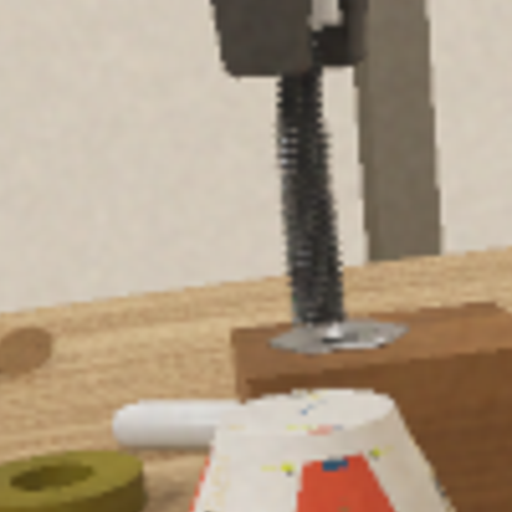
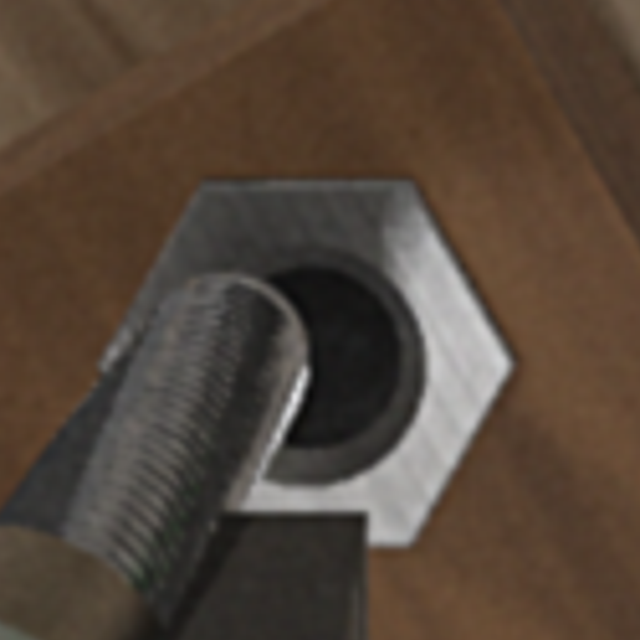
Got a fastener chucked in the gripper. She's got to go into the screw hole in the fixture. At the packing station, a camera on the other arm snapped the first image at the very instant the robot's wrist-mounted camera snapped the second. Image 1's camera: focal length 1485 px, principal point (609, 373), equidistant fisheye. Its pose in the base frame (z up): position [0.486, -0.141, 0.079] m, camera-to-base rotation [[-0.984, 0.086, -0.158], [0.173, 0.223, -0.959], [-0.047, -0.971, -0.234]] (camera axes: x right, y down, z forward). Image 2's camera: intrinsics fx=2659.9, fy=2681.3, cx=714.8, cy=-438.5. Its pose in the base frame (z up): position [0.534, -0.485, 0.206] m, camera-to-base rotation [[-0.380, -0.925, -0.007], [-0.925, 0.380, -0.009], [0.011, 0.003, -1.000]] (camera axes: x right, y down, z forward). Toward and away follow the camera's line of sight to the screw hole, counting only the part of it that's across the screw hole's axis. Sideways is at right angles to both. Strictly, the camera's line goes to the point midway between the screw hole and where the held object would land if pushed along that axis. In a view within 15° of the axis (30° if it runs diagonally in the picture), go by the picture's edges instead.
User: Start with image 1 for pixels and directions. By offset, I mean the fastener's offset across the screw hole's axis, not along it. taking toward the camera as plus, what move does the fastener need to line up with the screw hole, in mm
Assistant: -4 mm
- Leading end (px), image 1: (319, 323)
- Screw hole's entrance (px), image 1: (338, 333)
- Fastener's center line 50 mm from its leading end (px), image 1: (296, 74)
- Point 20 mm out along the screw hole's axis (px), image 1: (330, 236)
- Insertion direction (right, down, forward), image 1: [0.05, 0.97, 0.23]
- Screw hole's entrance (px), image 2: (306, 366)
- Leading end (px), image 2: (225, 356)
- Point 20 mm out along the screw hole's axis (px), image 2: (260, 464)
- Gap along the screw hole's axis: 3 mm
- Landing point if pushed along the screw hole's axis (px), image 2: (233, 342)
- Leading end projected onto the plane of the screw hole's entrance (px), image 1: (321, 339)
